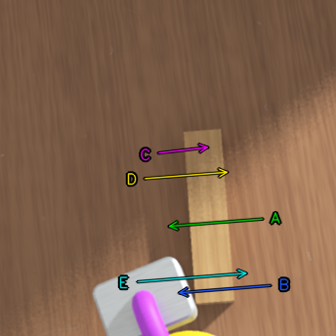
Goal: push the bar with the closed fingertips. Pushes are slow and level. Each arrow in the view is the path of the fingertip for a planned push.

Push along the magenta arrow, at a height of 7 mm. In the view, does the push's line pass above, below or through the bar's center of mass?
Above it

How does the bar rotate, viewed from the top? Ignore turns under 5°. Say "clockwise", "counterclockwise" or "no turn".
clockwise
